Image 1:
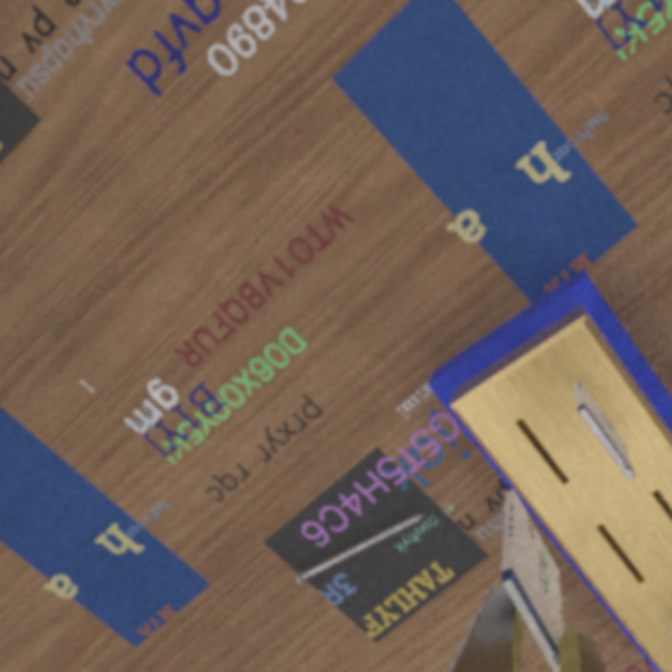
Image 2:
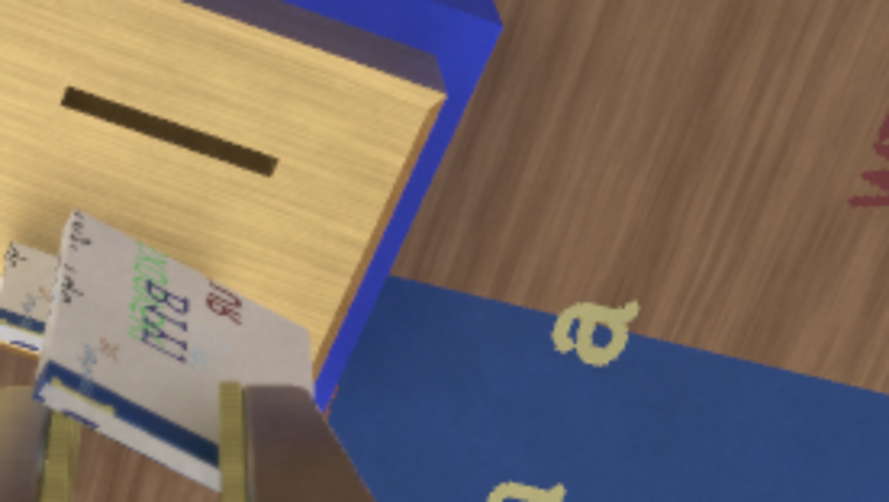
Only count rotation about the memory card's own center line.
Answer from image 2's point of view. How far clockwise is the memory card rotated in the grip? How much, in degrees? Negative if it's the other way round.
30
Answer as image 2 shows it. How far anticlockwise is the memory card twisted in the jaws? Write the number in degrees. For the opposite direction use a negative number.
-30
